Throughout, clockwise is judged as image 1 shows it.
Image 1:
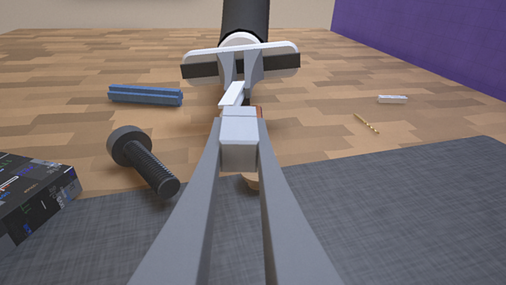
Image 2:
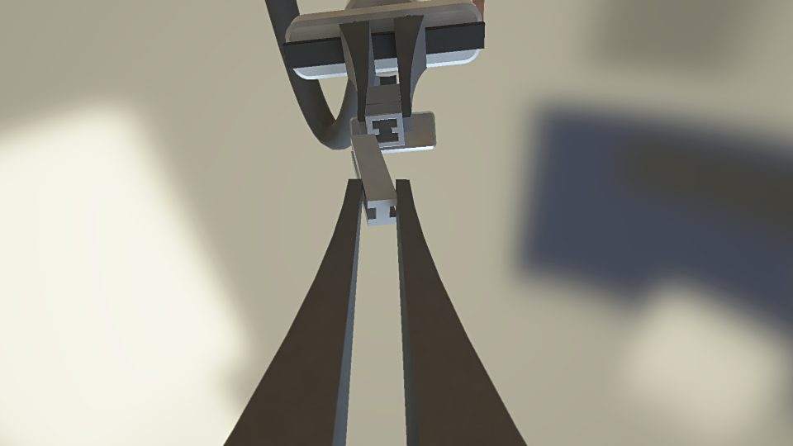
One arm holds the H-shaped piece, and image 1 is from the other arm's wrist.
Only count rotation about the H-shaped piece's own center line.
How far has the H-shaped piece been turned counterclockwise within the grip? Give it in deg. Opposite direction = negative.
0
